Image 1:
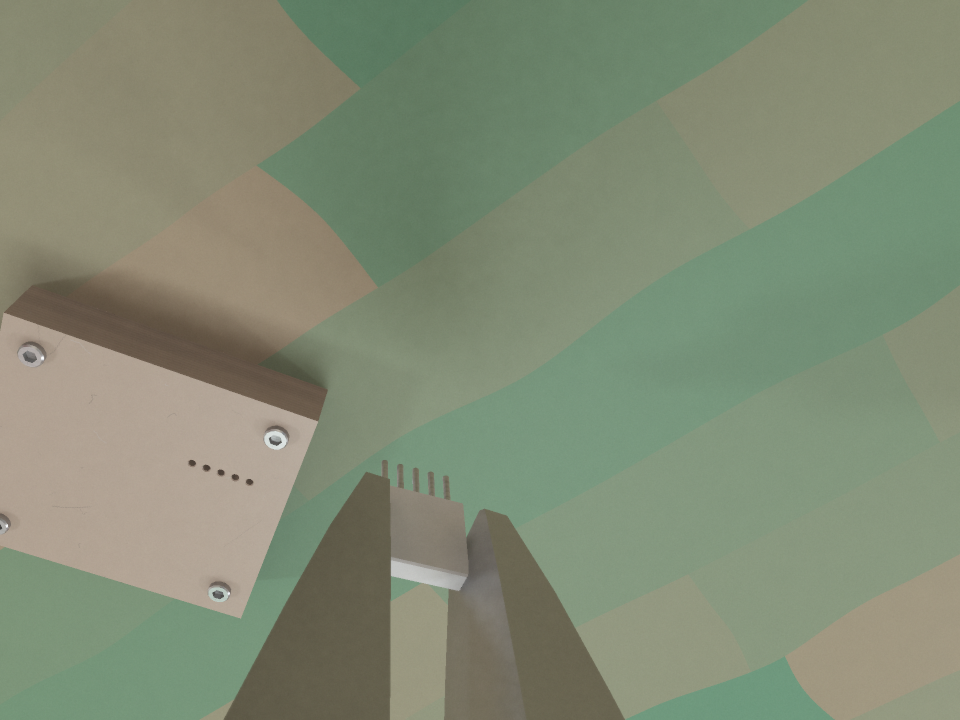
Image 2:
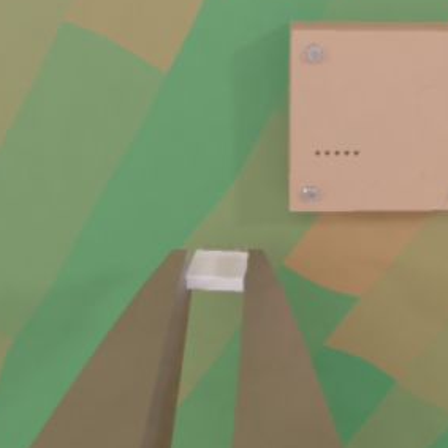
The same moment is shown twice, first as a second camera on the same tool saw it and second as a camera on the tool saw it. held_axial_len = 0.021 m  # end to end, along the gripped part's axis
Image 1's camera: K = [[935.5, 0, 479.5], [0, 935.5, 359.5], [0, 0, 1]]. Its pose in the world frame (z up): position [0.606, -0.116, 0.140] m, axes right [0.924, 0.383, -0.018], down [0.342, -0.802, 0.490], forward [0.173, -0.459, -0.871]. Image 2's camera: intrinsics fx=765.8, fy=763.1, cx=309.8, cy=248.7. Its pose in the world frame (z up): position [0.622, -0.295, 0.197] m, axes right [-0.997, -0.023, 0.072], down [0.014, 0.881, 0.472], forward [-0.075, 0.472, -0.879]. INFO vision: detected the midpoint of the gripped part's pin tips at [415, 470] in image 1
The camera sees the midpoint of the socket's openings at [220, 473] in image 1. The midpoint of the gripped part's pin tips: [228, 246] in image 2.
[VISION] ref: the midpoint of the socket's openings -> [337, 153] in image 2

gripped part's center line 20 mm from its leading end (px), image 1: [418, 566]
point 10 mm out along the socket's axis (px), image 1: [204, 509]
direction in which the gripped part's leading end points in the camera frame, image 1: [-0.08, -0.58, 0.81]
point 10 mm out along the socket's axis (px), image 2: [341, 167]
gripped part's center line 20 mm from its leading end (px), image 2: [215, 281]
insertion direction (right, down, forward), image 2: [-0.07, -0.47, 0.88]
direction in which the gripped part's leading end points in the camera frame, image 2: [0.05, -0.42, 0.91]
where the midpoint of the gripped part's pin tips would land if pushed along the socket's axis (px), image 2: [229, 227]
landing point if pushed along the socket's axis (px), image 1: [420, 432]
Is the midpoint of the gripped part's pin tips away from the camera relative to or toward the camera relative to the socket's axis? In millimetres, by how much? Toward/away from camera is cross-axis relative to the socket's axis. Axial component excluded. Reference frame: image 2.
away, 18.5 mm
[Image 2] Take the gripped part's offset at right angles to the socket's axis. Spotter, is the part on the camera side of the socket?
No
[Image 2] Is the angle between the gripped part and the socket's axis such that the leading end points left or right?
right
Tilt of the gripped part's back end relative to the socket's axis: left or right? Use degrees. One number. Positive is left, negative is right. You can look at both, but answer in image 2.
7
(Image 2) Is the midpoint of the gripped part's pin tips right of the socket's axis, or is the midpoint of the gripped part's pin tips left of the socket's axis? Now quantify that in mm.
left, 30.5 mm
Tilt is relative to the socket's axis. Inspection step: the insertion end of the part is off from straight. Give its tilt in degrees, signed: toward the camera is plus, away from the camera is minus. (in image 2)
-4°
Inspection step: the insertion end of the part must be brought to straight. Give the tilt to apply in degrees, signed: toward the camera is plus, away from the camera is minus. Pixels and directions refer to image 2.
4°
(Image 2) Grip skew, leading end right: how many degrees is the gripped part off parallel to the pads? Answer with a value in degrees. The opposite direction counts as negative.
5
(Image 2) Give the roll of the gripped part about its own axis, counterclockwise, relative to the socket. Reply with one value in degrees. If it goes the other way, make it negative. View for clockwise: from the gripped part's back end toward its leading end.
0
